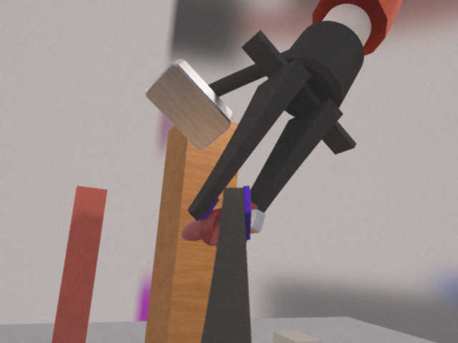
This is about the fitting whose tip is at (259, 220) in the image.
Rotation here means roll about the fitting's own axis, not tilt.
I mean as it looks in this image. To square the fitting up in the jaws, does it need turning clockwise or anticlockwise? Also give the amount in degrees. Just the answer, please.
clockwise, 16°
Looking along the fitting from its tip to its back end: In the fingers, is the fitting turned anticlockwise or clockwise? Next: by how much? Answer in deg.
anticlockwise, 16°
